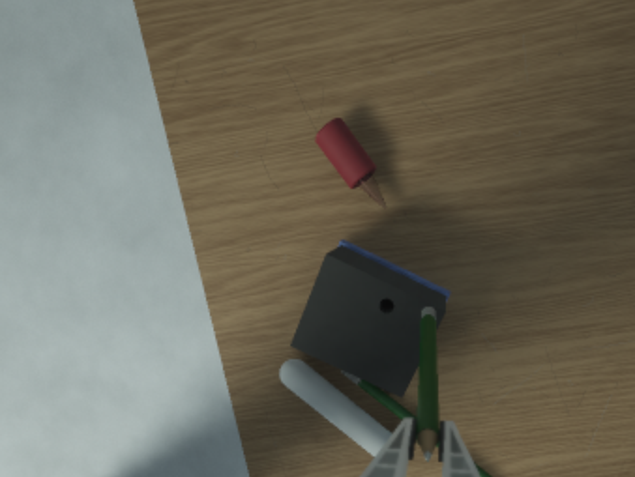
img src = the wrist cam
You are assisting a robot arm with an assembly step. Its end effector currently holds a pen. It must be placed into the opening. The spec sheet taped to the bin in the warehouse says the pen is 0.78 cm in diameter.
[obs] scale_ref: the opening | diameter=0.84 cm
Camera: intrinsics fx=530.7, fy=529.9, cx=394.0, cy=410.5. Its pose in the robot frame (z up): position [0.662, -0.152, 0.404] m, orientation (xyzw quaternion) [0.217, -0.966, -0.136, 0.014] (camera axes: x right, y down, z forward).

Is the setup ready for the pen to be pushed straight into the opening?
No. Swing the pen's back end 5 degrees toward the top of the picture, pivoting on its leading end. Shift the pen 24.1 mm to the left and 0.7 mm toward the top of the picture. Then guide it straight in.

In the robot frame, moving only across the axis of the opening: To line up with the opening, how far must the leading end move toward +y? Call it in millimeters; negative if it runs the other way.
9.3

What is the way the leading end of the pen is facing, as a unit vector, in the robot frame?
[0.07, -0.21, -0.98]

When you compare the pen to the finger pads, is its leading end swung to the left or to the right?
Left

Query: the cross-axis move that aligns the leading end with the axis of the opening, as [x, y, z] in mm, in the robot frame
[22.2, 9.3, -1.3]

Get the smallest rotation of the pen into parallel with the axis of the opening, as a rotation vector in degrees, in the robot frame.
[4, 4, -1]
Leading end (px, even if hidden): [428, 313]
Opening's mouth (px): [386, 305]
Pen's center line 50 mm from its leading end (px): [428, 347]
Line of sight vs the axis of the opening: 13 degrees
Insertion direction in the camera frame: [0.09, -0.39, 0.92]
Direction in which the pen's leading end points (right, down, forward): [0.06, -0.47, 0.88]

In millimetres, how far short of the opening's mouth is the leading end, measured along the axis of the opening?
Can't tell exactly from nearly end-on: about 0 to 30 mm. A side view would help.
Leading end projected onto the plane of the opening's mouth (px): [429, 308]
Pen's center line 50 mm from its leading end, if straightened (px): [424, 337]
